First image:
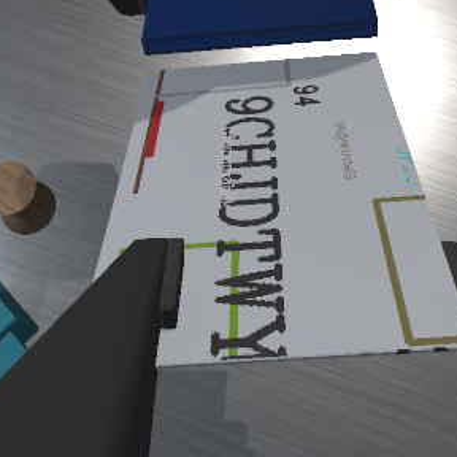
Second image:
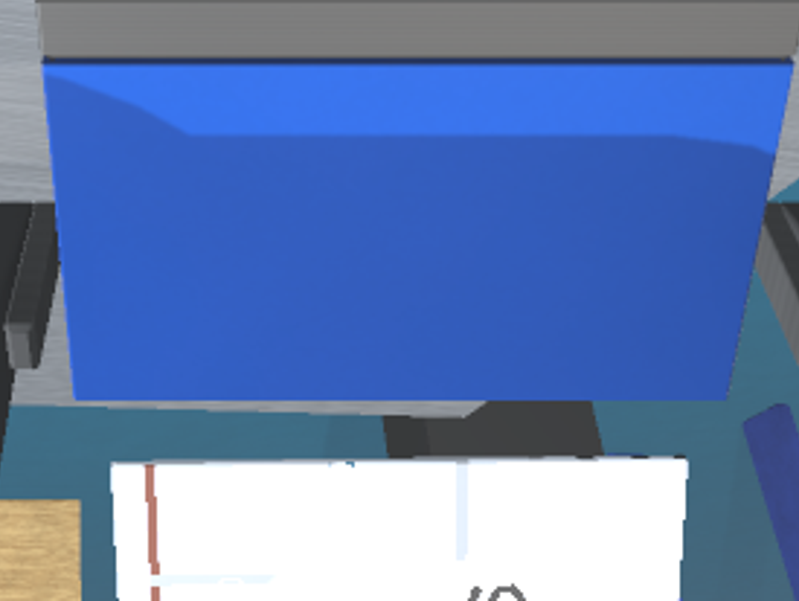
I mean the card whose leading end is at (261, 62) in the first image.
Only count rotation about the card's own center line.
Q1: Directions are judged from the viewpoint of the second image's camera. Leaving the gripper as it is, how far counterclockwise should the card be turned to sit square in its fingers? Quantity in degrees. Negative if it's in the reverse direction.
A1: +6
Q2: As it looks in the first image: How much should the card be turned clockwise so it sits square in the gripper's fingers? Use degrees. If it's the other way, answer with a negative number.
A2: +6
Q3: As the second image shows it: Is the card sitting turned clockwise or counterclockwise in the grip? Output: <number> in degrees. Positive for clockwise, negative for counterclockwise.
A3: +6
